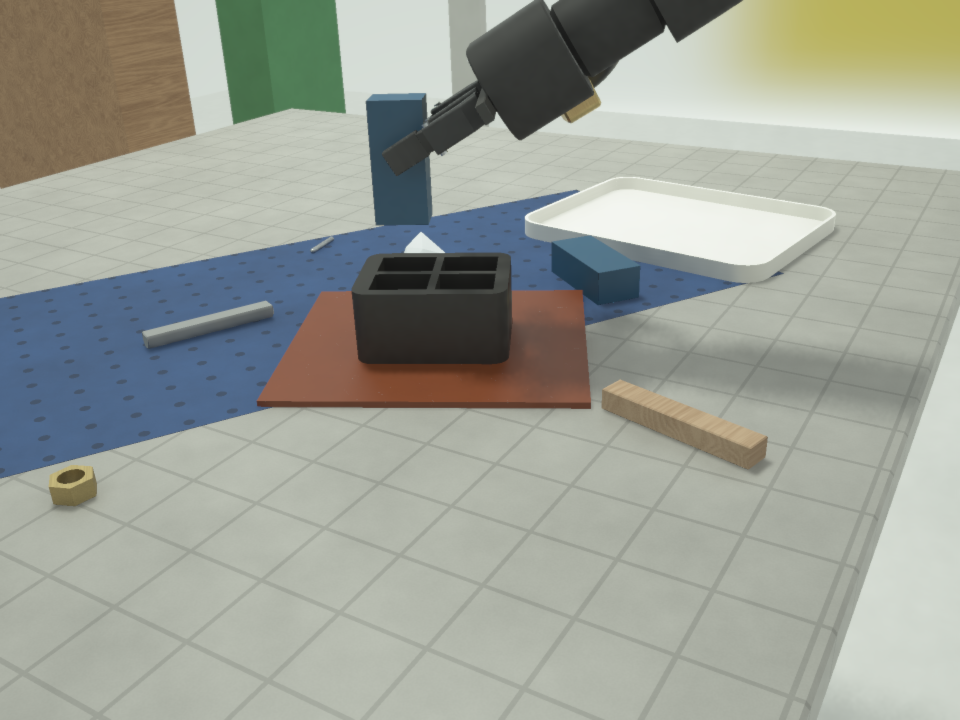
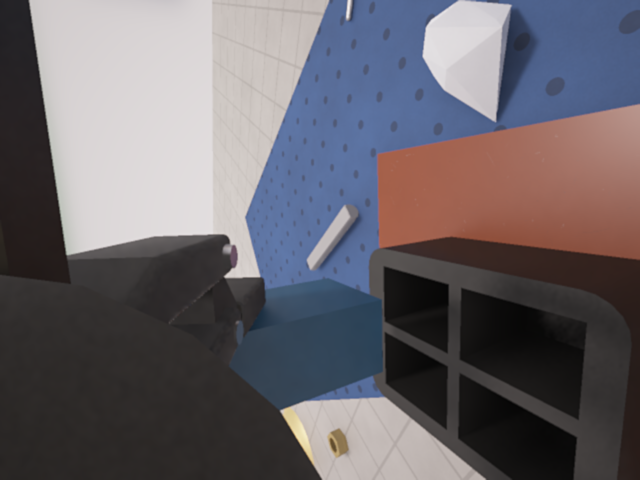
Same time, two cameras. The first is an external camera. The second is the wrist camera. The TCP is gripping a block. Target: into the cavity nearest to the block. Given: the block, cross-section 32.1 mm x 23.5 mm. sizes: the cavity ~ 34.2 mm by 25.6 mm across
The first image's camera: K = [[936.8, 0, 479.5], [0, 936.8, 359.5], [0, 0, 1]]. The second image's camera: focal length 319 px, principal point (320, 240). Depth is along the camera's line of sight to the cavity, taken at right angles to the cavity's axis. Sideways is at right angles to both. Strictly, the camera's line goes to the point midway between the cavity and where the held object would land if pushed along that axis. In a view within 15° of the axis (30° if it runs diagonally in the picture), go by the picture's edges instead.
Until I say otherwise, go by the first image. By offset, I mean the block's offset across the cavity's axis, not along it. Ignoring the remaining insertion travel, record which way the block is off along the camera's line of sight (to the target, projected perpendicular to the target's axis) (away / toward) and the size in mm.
Away, 1 mm
